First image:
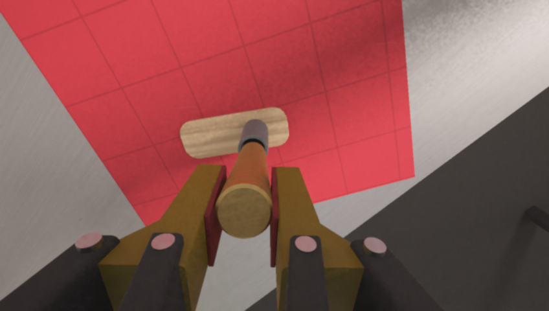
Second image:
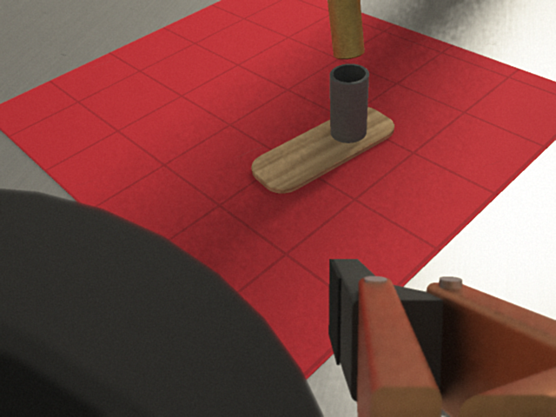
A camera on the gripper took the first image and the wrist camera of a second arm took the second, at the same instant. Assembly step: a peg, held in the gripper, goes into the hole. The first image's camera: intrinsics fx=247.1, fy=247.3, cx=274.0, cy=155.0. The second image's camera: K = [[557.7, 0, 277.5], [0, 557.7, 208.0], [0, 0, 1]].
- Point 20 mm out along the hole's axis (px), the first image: (251, 162)
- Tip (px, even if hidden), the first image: (253, 154)
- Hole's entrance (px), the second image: (349, 73)
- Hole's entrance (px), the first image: (253, 150)
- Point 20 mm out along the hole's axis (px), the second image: (349, 39)
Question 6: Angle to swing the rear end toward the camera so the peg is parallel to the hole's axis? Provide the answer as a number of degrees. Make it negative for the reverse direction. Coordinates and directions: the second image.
14
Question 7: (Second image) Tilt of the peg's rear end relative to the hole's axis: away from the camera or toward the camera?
Away
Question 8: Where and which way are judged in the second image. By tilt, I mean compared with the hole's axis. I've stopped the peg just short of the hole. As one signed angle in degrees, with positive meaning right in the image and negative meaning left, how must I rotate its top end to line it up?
6°
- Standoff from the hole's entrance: 10 mm
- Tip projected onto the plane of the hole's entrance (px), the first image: (253, 148)
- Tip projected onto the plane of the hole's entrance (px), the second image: (348, 72)
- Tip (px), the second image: (349, 55)
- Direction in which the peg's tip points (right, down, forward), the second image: [0.16, 0.85, 0.50]
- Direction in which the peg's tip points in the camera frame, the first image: [-0.06, -0.17, 0.98]
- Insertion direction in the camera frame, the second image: [0.08, 0.71, 0.70]
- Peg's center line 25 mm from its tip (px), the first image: (251, 161)
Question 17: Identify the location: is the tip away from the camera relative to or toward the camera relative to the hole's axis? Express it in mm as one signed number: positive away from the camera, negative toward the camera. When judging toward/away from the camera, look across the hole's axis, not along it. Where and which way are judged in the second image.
1
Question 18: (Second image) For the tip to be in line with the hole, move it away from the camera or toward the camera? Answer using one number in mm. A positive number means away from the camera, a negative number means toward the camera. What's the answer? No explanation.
-1
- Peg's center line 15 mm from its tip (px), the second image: (346, 26)
